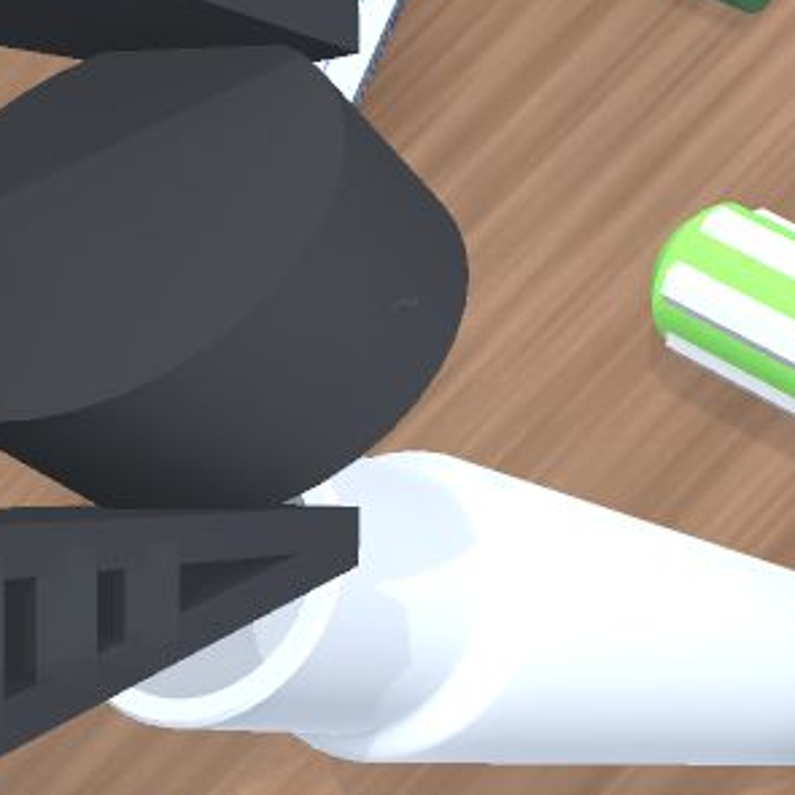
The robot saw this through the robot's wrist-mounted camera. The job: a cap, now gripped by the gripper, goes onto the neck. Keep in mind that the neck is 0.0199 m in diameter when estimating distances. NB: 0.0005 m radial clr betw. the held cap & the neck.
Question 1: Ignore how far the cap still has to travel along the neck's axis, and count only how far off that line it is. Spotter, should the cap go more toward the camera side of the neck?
No
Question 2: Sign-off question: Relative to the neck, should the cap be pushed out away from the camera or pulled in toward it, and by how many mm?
Out away from the camera, 9 mm
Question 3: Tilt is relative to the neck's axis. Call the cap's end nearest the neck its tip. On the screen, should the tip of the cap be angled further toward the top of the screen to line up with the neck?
Yes
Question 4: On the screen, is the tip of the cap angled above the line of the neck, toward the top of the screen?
No
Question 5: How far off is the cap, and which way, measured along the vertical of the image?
15 mm toward the top
